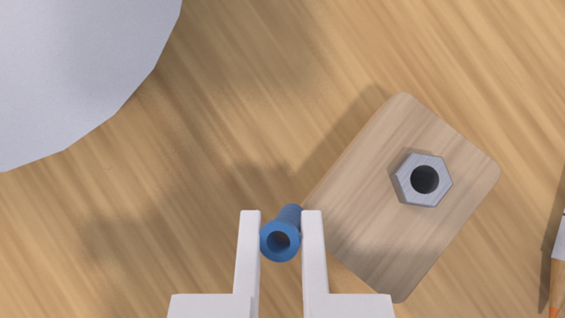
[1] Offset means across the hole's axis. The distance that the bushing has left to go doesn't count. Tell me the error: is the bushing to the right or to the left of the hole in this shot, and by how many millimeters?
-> To the left, 34 millimeters

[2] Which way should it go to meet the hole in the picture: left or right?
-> Right

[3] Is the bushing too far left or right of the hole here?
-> left

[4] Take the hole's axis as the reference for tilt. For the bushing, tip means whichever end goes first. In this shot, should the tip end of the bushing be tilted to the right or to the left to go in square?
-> It should be tilted to the left.

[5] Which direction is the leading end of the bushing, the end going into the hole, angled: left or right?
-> right

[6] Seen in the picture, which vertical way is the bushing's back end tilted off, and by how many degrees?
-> Down, 16°

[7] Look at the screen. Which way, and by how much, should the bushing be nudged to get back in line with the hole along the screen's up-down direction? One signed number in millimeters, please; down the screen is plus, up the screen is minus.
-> -9 mm

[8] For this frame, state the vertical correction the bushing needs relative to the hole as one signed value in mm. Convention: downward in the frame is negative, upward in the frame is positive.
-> +9 mm

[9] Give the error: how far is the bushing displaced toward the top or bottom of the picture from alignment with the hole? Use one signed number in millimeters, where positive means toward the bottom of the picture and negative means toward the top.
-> +9 mm
